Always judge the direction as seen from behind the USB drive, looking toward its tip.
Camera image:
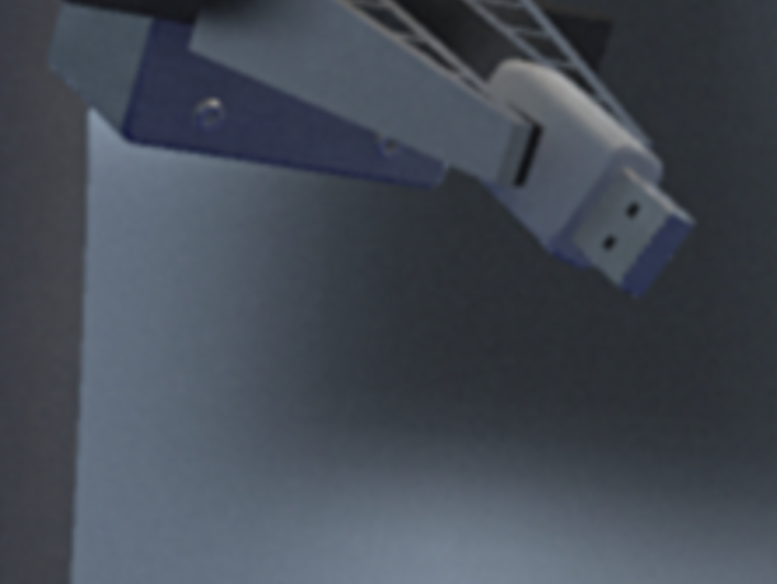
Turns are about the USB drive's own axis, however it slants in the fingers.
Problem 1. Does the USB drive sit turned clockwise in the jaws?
No
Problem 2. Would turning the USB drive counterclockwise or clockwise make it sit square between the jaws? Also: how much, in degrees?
16° clockwise
